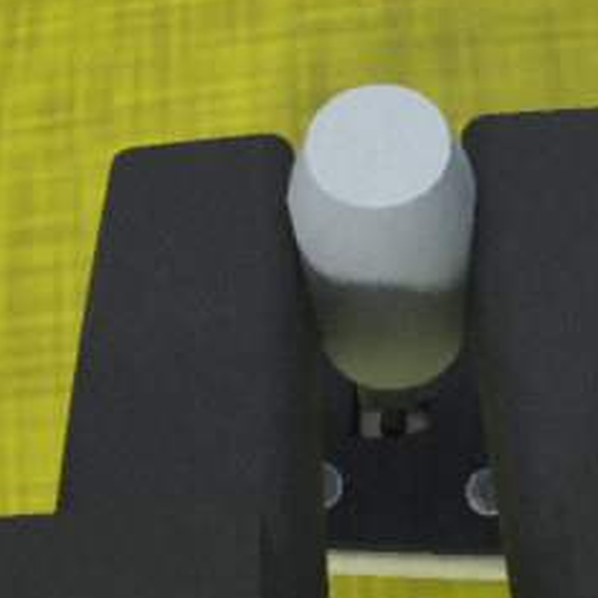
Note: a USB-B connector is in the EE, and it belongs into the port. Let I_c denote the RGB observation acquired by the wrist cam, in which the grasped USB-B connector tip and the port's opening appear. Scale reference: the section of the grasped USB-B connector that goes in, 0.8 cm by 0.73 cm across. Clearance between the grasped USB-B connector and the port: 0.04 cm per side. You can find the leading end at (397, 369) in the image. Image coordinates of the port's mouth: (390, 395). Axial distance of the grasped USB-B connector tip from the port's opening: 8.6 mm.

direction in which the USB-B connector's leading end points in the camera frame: [-0.05, 0.36, 0.93]
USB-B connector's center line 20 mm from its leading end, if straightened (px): (384, 311)
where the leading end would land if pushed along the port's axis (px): (401, 388)
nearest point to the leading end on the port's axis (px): (386, 377)
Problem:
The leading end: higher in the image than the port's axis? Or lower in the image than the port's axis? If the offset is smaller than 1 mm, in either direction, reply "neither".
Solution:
neither
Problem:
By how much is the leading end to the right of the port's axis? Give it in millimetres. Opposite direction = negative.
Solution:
1.0
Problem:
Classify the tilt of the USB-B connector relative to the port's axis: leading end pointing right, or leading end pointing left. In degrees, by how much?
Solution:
left, 1°
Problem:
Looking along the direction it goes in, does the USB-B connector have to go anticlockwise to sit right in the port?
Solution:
No
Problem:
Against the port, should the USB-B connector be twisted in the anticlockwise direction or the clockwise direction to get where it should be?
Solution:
clockwise
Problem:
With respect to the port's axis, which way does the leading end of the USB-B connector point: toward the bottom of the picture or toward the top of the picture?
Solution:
down
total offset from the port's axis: 1.3 mm
